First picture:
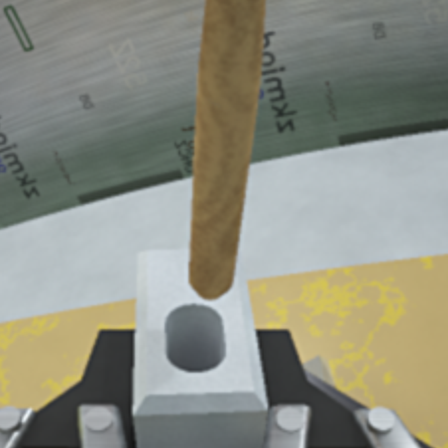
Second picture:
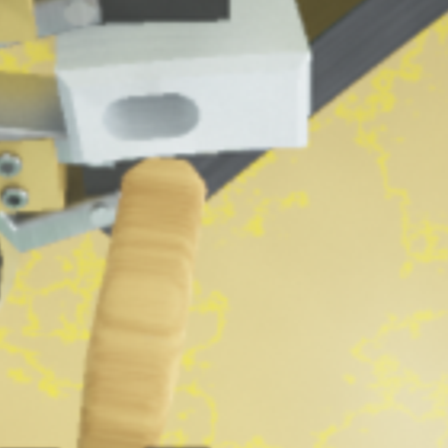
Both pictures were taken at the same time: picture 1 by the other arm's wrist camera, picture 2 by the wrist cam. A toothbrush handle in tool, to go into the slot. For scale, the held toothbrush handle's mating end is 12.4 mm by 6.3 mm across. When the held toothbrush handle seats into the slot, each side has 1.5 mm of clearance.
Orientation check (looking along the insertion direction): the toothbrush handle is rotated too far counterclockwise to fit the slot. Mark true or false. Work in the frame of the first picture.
False

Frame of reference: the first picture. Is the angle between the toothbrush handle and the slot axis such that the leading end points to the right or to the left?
Left

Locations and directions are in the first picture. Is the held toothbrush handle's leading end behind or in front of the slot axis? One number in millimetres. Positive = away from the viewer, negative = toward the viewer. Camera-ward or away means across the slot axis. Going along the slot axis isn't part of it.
1.9

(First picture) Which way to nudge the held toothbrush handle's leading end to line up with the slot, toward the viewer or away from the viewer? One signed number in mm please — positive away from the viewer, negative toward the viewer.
-1.9

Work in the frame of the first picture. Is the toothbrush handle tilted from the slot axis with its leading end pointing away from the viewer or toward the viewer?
Away

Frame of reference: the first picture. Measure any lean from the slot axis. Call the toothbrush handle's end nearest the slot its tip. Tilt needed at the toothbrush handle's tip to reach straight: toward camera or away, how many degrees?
Toward, 10°

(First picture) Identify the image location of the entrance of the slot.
(194, 336)

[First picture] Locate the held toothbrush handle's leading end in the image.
(210, 281)

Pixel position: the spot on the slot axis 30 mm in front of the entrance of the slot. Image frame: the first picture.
(194, 163)

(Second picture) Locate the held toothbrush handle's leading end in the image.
(167, 167)

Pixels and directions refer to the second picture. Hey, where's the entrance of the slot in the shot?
(151, 117)

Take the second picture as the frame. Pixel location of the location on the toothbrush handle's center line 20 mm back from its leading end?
(149, 266)

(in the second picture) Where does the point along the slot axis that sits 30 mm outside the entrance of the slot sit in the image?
(162, 255)

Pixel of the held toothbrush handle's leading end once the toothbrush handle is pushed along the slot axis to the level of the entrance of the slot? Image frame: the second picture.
(163, 128)

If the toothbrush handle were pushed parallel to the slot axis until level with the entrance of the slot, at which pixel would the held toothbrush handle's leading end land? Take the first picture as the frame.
(209, 327)

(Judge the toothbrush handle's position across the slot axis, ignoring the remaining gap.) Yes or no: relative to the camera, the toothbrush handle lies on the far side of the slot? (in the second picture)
Yes
